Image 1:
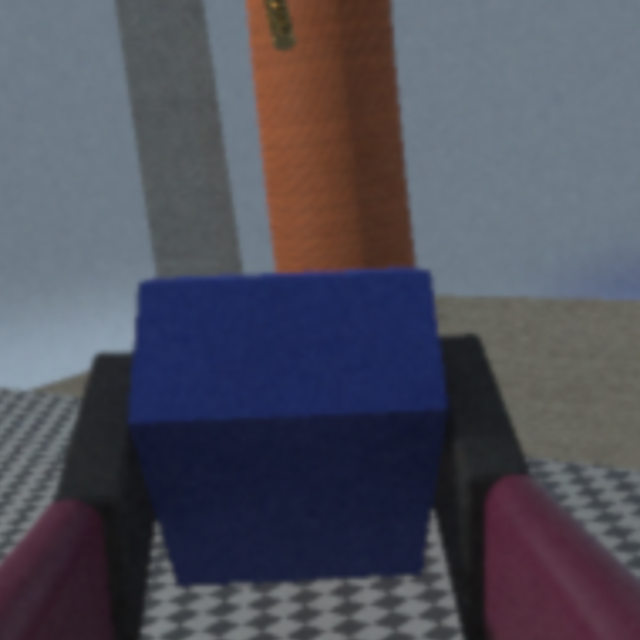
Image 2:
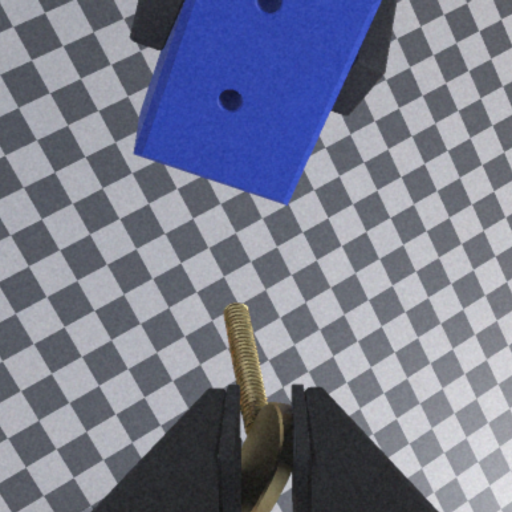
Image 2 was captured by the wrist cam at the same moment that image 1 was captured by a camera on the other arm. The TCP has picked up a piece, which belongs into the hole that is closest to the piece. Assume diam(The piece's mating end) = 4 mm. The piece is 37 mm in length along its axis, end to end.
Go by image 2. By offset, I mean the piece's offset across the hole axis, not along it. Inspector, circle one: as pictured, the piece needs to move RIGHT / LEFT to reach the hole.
Left

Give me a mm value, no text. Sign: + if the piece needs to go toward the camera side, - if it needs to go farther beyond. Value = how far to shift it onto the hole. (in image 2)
1

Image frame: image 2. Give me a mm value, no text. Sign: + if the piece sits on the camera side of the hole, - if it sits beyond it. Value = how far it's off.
-1

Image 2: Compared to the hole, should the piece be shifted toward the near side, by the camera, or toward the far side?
Toward the near side, 1 mm.

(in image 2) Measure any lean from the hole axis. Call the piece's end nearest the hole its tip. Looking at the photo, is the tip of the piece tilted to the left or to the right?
To the left.

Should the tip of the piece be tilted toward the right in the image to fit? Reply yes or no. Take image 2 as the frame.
yes

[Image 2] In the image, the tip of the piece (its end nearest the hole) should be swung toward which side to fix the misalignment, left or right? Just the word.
right
